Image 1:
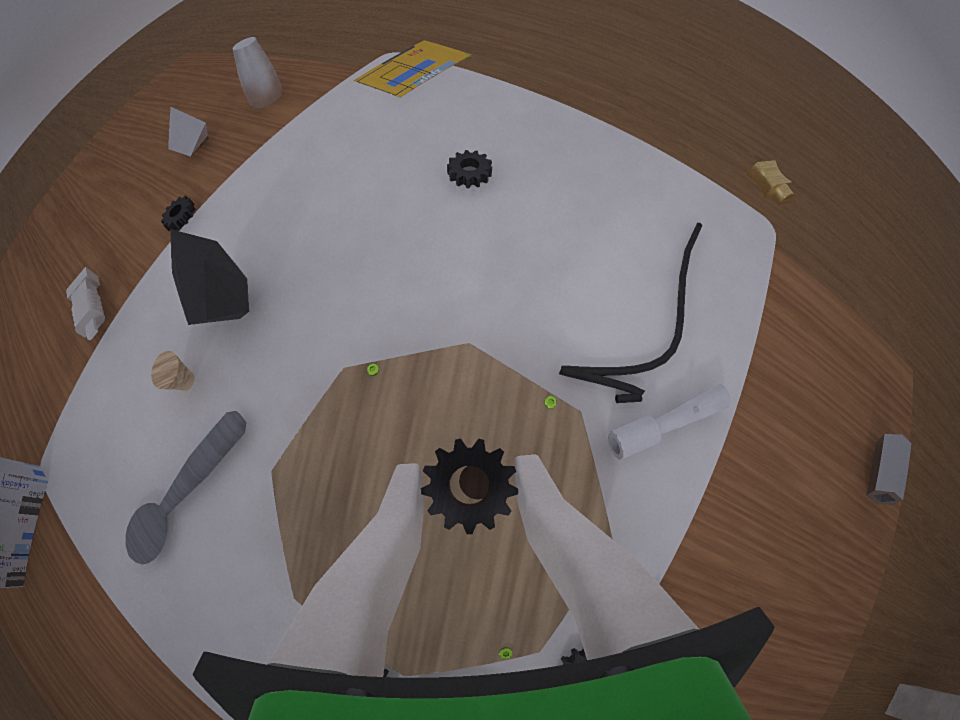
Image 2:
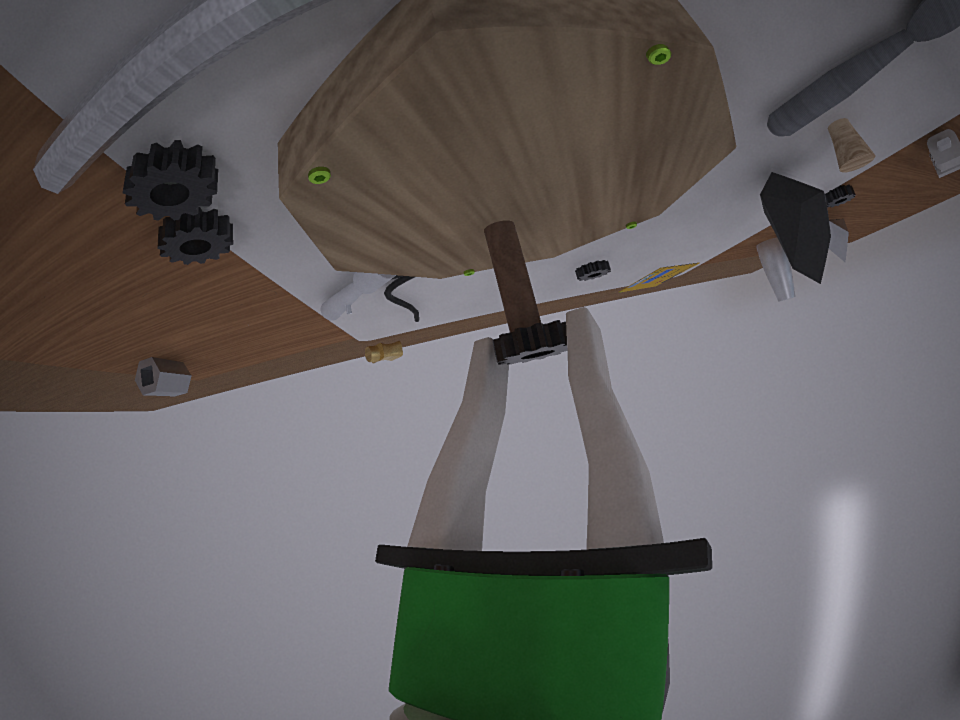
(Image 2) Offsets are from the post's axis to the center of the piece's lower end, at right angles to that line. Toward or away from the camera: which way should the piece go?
Away from the camera

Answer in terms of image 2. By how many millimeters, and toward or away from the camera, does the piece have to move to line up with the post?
1.8 mm away from the camera.

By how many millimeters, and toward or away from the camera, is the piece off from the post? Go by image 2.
1.8 mm toward the camera.

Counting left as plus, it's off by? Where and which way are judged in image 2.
-1.9 mm

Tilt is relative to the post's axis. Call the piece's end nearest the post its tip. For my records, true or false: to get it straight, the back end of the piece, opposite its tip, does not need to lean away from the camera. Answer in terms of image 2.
False

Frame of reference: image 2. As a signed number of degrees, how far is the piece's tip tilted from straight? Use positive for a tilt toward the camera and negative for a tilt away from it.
-4.2°

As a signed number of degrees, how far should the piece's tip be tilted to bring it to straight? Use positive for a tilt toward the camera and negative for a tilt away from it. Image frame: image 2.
+4.2°
